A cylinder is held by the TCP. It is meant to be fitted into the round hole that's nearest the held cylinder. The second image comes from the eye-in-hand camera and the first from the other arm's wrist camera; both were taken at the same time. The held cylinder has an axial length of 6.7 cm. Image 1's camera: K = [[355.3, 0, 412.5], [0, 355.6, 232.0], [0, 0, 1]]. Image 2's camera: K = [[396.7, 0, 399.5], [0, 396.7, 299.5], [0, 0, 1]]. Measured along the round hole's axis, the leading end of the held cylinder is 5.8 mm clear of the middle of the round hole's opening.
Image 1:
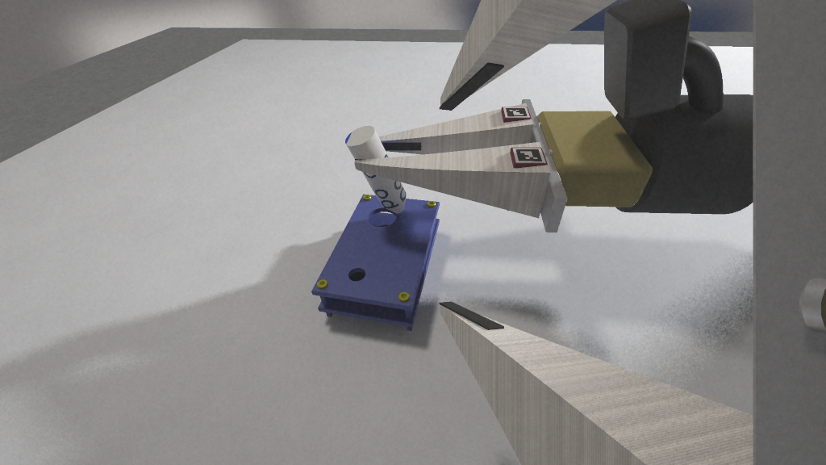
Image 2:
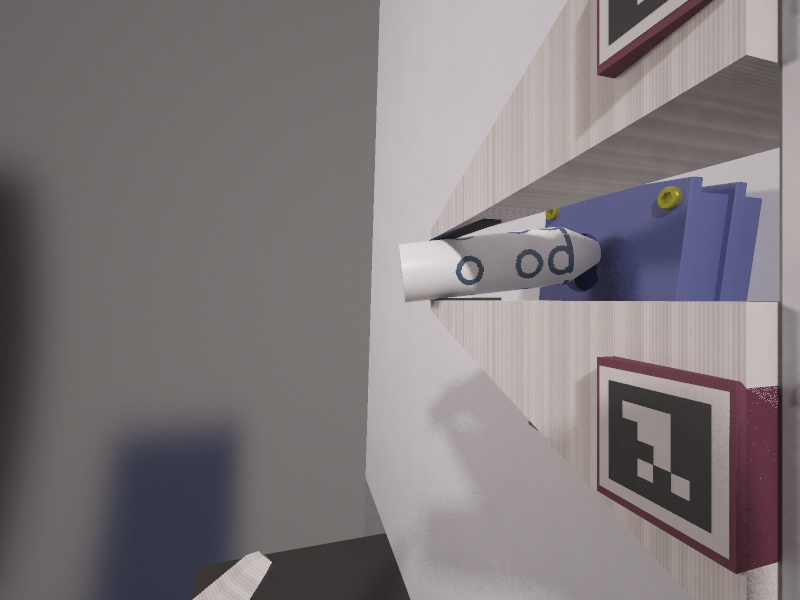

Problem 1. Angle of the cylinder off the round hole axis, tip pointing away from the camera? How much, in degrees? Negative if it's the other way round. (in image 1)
3
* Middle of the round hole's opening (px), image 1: (382, 217)
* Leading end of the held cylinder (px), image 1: (399, 209)
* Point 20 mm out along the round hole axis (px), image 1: (379, 195)
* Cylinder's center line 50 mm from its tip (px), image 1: (371, 157)
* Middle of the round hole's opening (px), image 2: (580, 262)
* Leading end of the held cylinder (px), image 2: (595, 251)
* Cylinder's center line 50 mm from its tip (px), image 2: (450, 268)
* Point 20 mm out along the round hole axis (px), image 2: (535, 261)
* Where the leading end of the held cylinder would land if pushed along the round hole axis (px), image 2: (608, 252)
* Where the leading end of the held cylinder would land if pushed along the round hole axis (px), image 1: (399, 215)
